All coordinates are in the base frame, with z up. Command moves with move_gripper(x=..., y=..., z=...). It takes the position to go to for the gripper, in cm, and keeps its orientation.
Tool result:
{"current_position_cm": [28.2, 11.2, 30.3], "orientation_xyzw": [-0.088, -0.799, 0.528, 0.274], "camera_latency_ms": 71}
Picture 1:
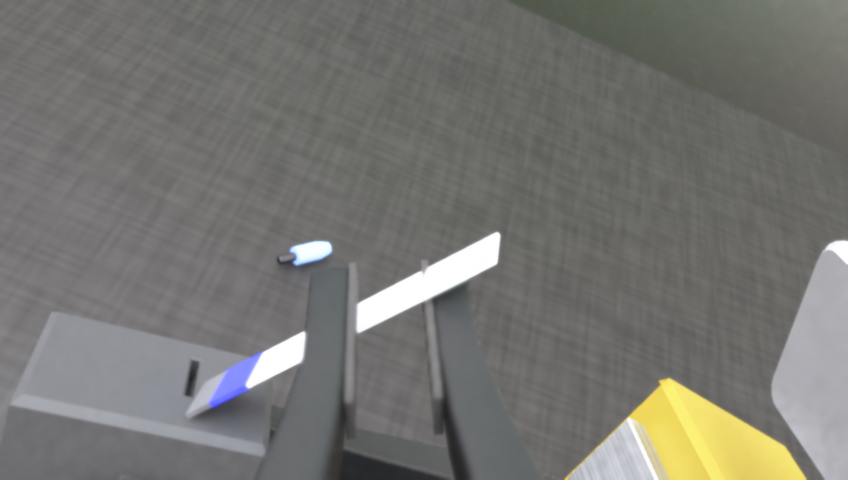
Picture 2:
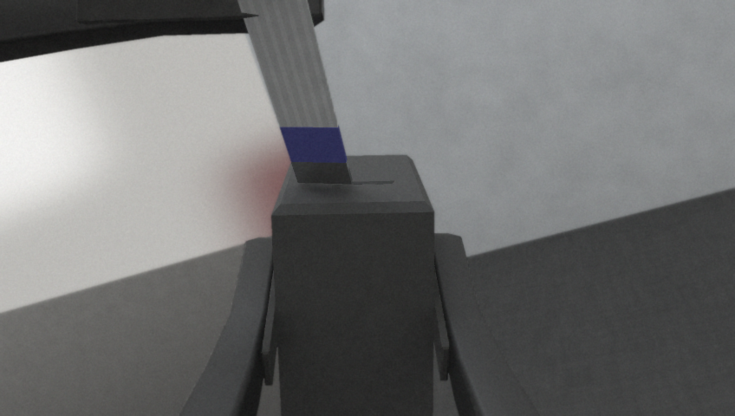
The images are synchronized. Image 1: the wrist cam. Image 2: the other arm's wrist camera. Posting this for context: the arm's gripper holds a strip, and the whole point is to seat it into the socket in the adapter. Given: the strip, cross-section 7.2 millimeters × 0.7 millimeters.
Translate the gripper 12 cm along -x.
move_gripper(x=16.2, y=11.2, z=30.3)
